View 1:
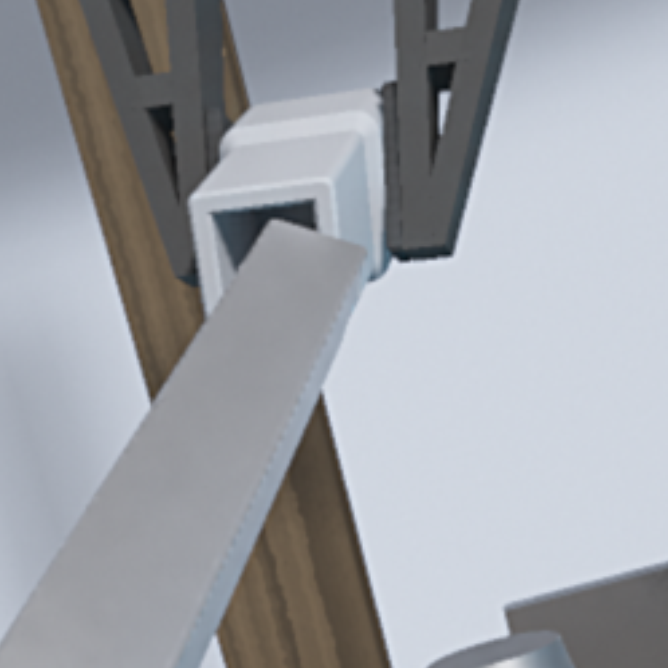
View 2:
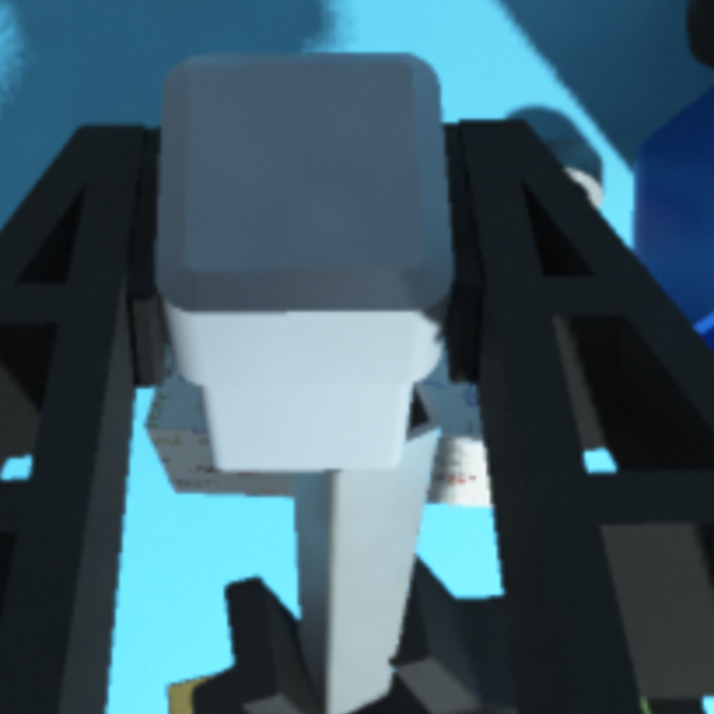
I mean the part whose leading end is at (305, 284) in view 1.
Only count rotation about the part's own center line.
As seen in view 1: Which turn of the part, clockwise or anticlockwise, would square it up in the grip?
anticlockwise
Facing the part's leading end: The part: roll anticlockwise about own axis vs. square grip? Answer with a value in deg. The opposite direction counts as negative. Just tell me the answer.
+13
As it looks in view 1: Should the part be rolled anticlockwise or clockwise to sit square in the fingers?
anticlockwise
